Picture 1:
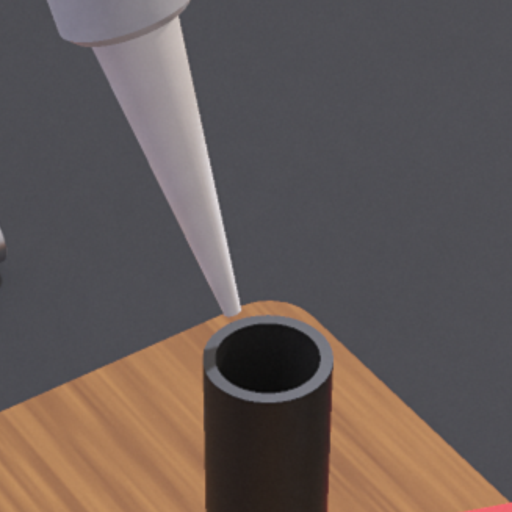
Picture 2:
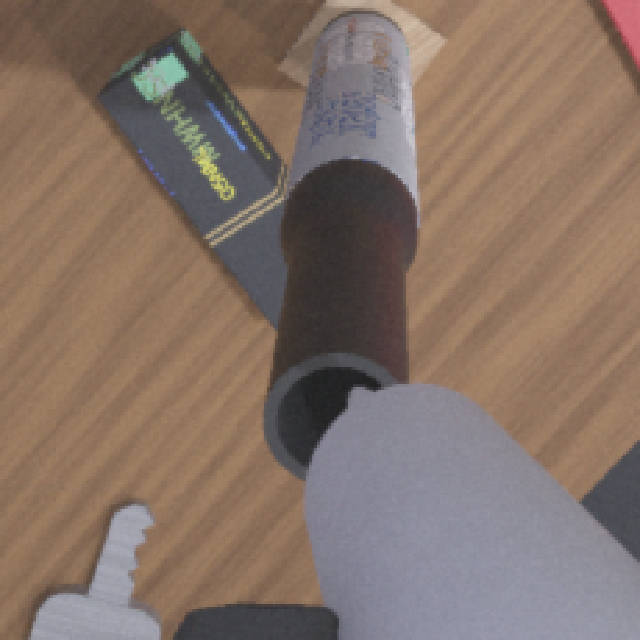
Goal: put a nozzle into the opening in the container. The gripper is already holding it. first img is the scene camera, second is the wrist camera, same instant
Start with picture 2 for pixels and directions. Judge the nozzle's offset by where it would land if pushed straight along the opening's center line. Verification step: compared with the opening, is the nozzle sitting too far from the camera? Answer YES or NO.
NO
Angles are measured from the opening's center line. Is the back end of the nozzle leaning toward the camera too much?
Yes
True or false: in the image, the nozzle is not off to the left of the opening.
True
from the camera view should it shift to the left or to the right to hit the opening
to the left
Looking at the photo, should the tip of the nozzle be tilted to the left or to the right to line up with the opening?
To the right.
